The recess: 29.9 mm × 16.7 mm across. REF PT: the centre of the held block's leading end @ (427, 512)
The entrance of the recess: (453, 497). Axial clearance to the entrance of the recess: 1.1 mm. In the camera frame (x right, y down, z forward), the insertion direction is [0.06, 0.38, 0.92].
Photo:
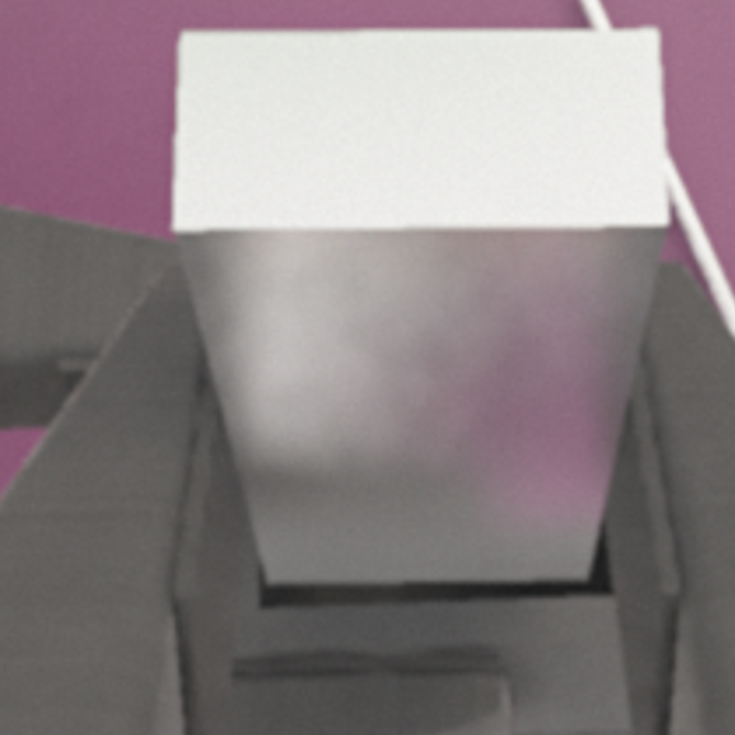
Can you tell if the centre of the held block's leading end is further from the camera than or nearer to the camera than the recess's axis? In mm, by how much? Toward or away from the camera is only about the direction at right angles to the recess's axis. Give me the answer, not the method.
1.1 mm nearer

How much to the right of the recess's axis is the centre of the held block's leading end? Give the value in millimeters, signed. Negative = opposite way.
-2.2

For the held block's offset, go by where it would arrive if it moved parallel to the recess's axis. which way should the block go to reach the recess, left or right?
right

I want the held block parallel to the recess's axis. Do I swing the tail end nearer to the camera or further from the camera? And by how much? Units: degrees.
1 deg further

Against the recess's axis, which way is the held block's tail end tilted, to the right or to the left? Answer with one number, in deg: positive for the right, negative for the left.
+5
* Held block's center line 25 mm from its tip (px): (425, 397)
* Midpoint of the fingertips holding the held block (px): (425, 364)
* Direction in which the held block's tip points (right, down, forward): [-0.02, 0.37, 0.93]
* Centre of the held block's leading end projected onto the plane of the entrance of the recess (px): (428, 517)
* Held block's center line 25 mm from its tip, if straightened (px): (394, 396)
